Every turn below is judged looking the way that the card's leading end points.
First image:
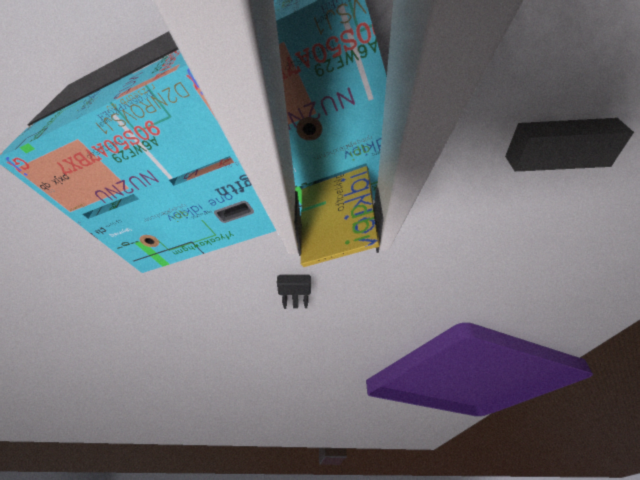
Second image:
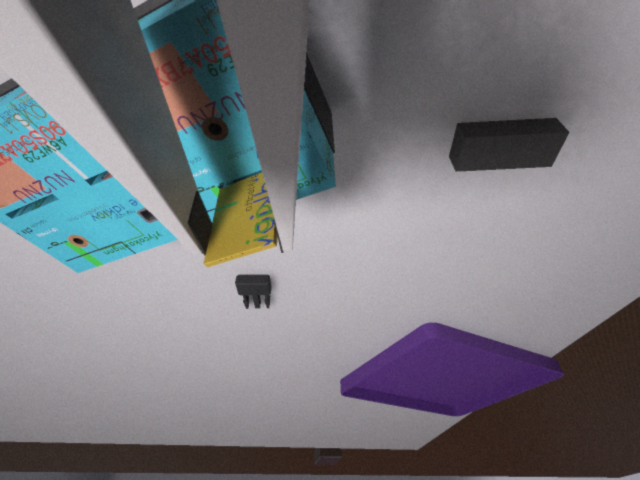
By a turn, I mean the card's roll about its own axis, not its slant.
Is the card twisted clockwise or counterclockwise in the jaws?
Counterclockwise

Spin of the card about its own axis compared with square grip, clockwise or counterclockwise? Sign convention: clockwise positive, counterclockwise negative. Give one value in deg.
-22
